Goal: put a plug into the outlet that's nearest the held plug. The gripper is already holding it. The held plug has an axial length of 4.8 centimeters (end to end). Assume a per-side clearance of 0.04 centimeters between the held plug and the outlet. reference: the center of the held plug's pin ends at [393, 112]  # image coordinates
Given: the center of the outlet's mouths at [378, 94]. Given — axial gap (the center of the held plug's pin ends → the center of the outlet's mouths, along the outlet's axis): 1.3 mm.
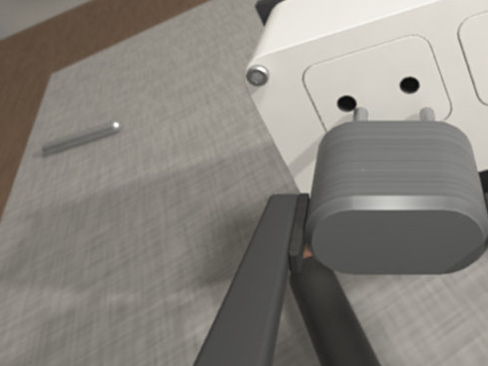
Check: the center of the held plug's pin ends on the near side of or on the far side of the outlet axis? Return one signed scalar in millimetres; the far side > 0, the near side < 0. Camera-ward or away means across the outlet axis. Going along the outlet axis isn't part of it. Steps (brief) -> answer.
Leading end at [393, 112], outlet at [378, 94]
Gap along the axis ≈ 1.3 mm
Pushed straight in, it lands at [393, 109]
Its miss has a component of 15.3 px to the far side
Scale that way ≈ 2.94 px/mm
Offset = 15.3 / 2.94 = 5.2 mm
=> 5.2
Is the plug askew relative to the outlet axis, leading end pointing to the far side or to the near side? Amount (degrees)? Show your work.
If it were straight, the plug would be seen about 34° from end-on
It's seen about 34° from end-on
Its rear end leans 34 - 34 = 0°
=> 0°
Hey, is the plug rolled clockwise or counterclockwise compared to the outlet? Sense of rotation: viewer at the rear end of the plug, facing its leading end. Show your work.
Across its leading end, its midline runs from [353, 112] to [434, 112]
Matched to the outlet, that would run from [355, 123] to [432, 101]
So it's rolled about 19° clockwise
=> clockwise
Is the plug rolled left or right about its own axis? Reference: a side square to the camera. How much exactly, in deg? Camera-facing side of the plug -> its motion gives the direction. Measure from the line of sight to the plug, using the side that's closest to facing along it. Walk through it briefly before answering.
Across its leading end, its midline runs from [353, 112] to [434, 112]
Square to the camera, that would run from [353, 113] to [434, 111]
So it's rolled about 2° right
=> right, 2°
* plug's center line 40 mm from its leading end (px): [396, 214]
